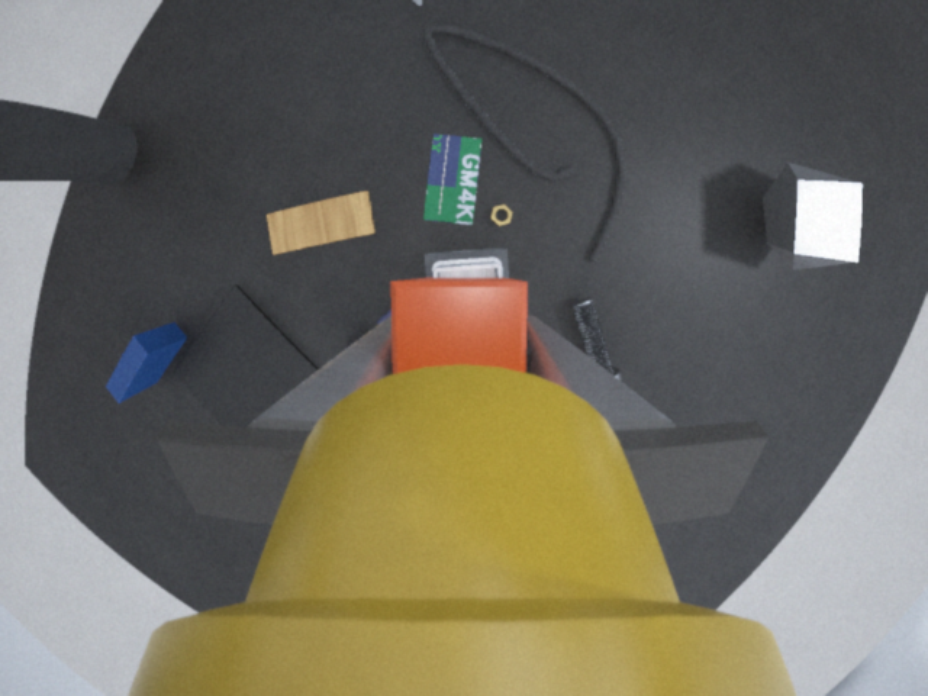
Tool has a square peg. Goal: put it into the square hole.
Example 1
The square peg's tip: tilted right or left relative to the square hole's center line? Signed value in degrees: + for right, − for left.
+2
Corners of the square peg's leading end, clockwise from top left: (431, 280), (501, 281), (501, 350), (432, 350)
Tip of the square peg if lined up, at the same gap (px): (471, 314)
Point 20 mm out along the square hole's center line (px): (470, 305)
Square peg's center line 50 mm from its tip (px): (462, 334)
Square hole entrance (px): (469, 299)

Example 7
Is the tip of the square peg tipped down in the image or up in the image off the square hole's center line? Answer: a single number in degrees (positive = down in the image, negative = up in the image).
+4

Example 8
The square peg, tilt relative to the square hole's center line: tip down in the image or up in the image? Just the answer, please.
Down
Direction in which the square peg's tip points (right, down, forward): [0.03, -0.17, 0.99]
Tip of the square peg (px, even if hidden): (466, 315)

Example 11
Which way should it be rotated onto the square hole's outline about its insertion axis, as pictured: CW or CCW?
CCW

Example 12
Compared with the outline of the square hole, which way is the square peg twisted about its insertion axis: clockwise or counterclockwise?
It's twisted clockwise.
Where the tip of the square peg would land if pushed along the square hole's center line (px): (465, 300)

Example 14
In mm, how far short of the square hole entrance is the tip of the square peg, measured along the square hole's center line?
Hard to tell when looking along the axis: probably 36 to 57 mm. A side view would help.
